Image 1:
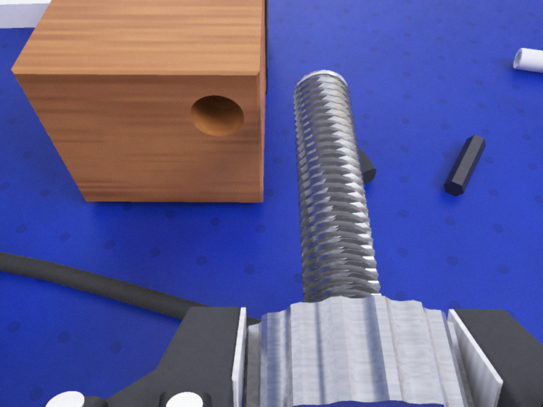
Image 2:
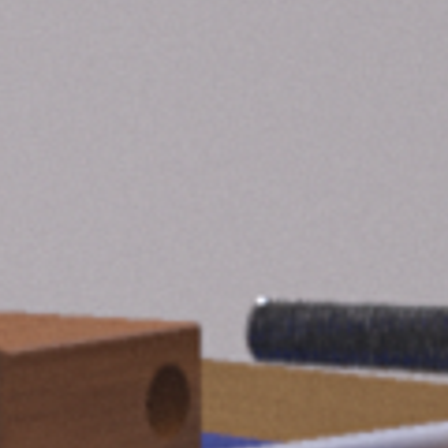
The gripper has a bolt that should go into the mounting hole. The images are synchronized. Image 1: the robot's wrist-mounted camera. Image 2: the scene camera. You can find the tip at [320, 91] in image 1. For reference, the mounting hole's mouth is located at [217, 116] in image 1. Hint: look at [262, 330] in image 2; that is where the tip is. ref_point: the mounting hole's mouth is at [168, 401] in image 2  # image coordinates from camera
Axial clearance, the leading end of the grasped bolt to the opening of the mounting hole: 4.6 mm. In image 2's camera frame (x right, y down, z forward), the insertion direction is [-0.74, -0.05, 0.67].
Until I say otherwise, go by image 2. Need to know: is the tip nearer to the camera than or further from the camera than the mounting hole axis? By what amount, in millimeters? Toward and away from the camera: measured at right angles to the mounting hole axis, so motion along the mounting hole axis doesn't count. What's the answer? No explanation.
29 mm further

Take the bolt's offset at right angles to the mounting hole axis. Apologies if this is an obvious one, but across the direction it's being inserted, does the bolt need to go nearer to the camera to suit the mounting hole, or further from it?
nearer

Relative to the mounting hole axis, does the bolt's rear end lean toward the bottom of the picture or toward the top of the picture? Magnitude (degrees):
0.0°

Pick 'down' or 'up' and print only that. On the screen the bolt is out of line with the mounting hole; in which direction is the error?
up

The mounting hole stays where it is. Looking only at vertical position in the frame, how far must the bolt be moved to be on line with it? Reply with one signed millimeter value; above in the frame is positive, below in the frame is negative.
-18 mm
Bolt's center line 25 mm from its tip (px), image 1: [327, 156]
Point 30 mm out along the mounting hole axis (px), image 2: [282, 410]
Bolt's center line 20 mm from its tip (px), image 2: [337, 334]
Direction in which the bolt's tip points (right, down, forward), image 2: [-0.75, -0.05, 0.66]
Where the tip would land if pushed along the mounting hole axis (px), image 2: [245, 329]
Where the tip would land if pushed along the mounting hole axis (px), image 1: [319, 81]
